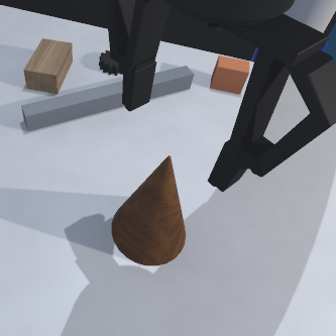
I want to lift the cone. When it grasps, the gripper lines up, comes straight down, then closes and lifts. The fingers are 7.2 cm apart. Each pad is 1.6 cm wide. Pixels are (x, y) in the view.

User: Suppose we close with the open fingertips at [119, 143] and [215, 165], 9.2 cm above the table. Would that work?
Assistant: No.
